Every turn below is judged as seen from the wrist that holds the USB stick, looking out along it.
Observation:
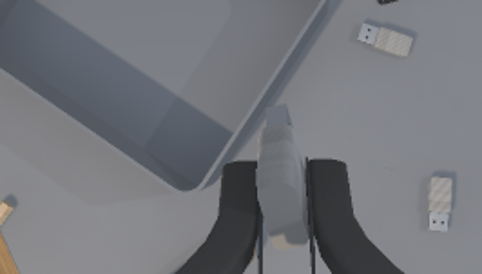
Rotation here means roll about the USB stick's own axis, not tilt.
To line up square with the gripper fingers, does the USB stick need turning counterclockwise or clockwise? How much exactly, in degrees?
13 deg clockwise

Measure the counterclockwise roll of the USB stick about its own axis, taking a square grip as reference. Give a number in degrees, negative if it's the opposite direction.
+13
